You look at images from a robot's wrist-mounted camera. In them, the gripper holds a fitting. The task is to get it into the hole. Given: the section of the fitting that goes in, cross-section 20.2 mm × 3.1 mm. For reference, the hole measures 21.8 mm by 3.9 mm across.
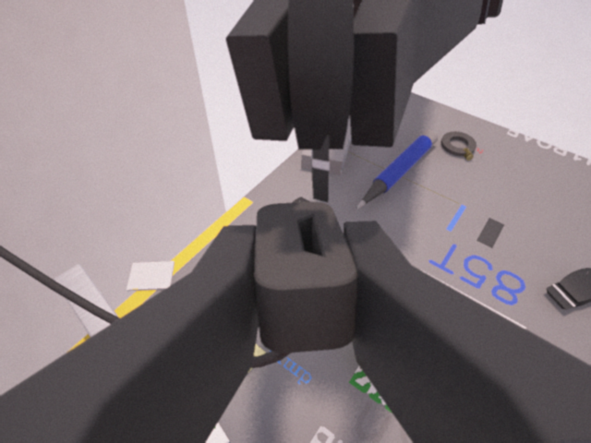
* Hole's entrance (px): x=309, y=233
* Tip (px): x=319, y=186
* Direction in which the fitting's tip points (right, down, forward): [0.02, 0.91, 0.42]
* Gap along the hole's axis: 12.5 mm
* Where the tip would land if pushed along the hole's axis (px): x=319, y=237
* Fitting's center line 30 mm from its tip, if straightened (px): x=318, y=37
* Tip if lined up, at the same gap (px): x=308, y=184
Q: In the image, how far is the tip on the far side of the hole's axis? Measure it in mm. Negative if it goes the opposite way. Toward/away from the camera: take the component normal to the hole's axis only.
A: -1.9
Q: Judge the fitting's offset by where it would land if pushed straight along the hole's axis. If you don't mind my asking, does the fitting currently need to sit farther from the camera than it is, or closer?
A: farther
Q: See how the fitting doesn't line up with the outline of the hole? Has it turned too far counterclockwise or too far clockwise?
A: clockwise
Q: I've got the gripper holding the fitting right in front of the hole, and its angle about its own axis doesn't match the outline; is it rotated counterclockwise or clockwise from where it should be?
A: It's rotated 5° clockwise from where it should be.
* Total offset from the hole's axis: 3.0 mm
